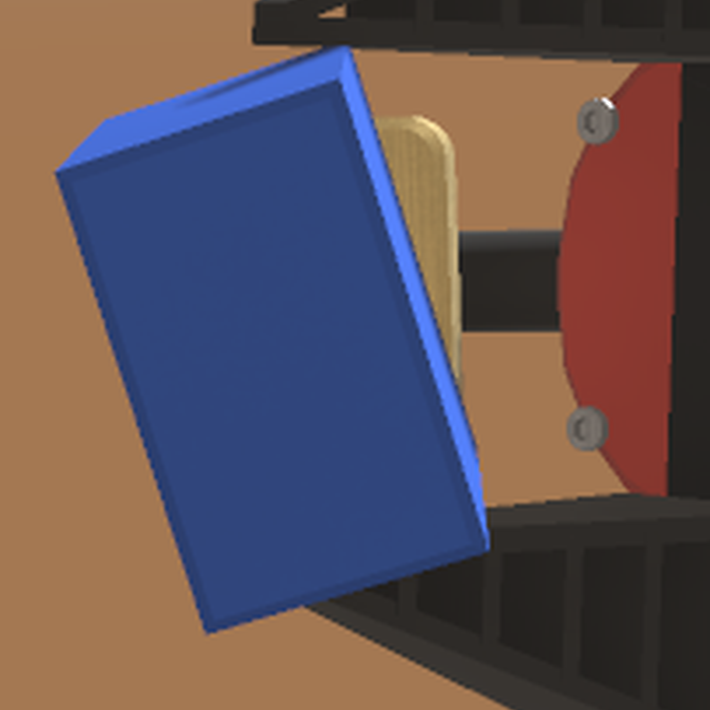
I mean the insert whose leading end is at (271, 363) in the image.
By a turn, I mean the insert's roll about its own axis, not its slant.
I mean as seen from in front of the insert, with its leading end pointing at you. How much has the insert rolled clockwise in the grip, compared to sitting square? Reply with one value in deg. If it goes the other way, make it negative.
-18.8
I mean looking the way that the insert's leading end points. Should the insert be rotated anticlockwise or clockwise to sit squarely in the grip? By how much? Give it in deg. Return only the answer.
Anticlockwise, 18.8°
